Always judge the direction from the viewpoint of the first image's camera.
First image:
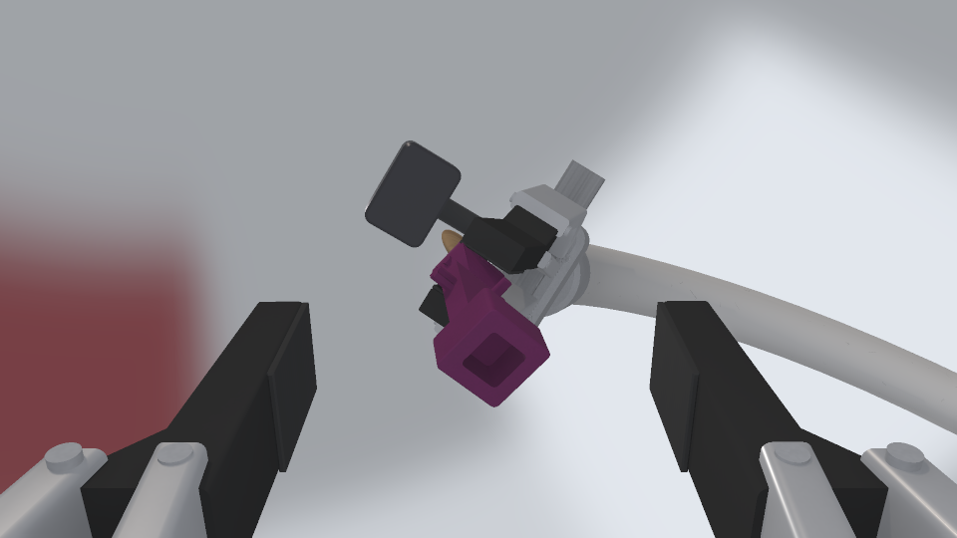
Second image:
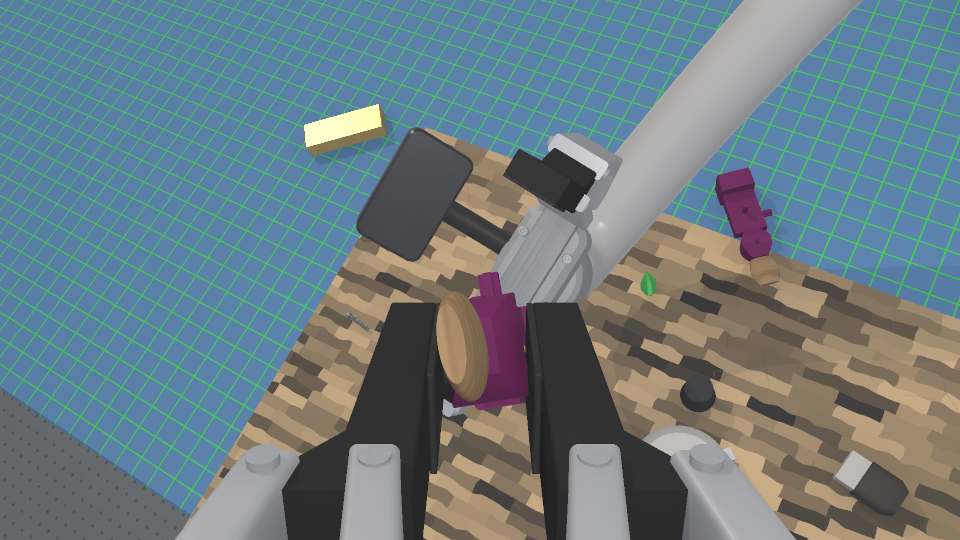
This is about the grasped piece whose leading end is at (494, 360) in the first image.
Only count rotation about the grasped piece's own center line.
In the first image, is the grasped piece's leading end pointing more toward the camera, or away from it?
toward

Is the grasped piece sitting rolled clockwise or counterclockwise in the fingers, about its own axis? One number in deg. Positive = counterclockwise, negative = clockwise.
-9

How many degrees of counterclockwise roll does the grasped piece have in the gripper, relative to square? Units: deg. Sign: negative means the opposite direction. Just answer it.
-9
